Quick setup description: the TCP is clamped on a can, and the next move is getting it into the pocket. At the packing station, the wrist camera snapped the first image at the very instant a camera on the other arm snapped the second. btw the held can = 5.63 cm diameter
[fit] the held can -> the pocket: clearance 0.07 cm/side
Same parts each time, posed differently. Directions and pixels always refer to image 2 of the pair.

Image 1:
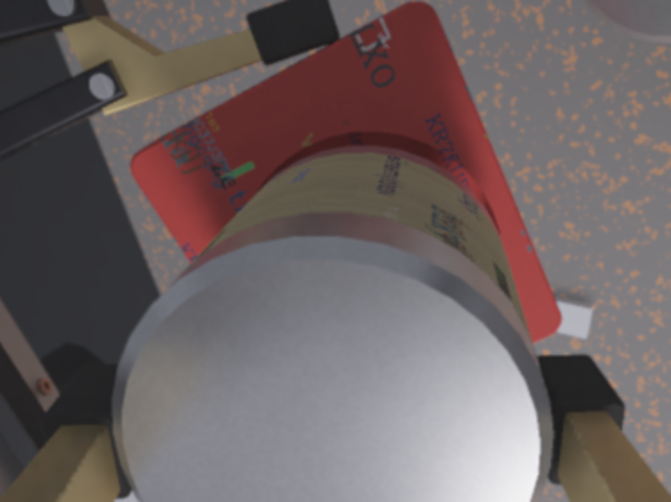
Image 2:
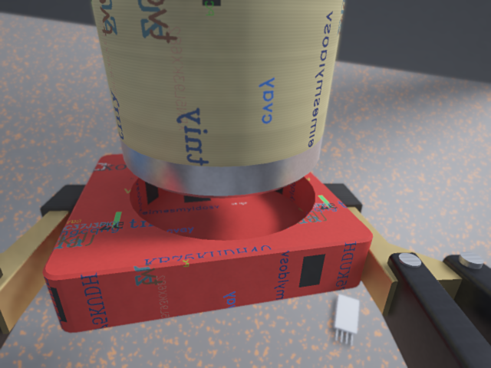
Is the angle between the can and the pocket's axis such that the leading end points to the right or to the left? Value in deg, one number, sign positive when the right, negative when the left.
1

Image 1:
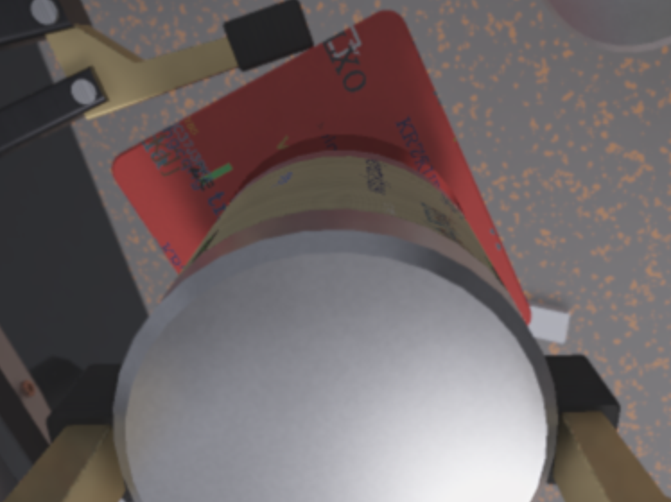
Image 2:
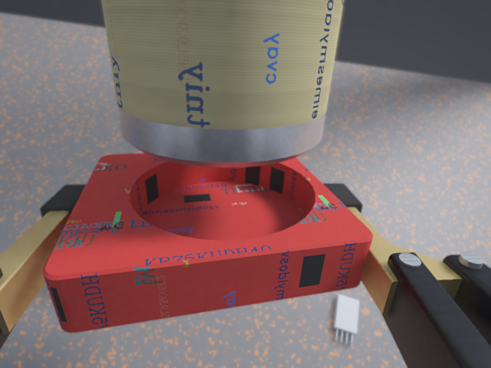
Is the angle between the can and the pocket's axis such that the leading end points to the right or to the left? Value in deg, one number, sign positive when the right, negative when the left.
0
